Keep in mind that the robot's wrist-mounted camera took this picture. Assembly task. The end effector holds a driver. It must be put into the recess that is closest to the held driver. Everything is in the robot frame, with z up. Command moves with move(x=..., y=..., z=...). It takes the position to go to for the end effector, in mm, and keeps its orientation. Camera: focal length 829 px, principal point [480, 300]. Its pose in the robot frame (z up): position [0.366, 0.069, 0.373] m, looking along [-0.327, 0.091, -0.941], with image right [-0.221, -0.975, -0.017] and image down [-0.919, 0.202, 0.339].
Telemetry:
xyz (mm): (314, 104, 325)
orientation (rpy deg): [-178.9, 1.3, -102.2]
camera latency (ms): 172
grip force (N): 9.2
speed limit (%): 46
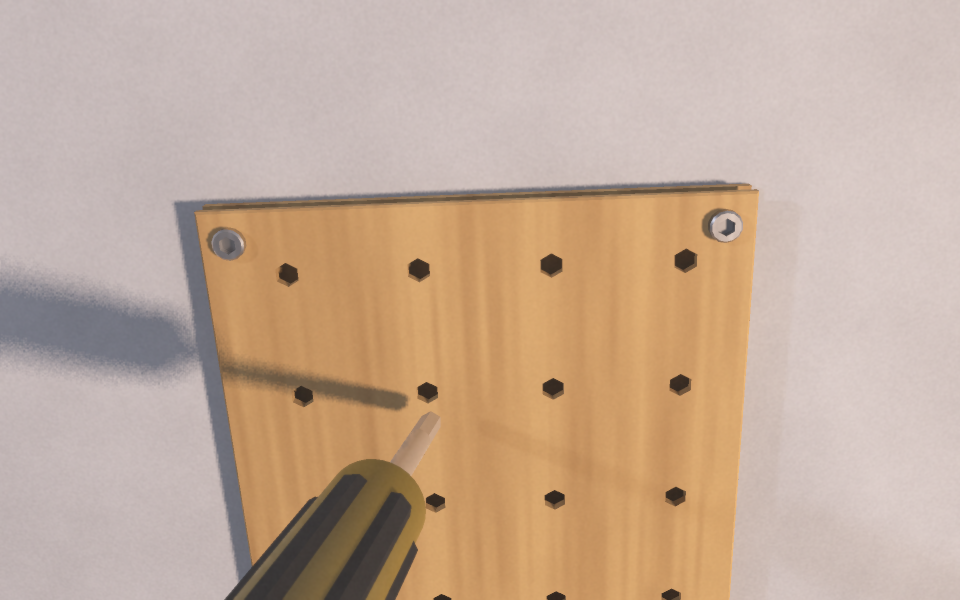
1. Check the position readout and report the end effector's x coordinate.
314 mm
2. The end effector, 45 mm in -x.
move(x=269, y=104, z=325)
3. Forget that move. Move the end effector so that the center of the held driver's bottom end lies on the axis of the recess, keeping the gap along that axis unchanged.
move(x=316, y=105, z=325)
